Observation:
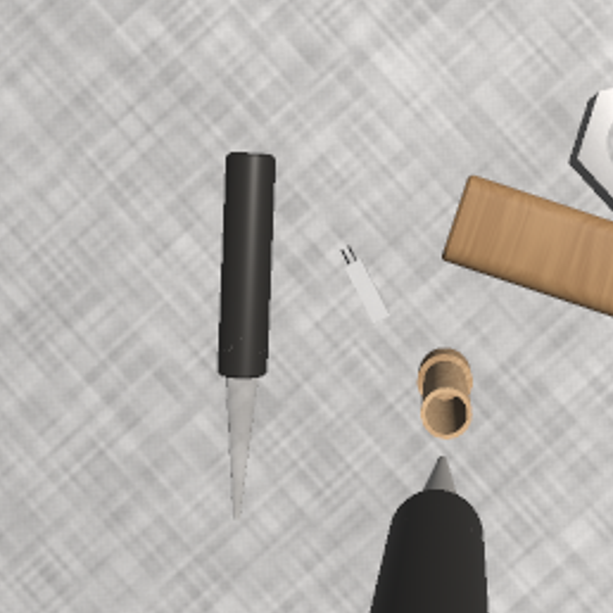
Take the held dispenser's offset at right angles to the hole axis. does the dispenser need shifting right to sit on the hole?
yes

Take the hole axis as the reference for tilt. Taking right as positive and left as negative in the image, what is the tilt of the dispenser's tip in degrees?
2°

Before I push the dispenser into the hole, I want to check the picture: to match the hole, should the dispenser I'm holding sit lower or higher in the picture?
higher

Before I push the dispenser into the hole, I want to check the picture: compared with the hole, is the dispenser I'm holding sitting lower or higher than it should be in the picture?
lower

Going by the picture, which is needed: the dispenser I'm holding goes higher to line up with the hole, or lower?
higher
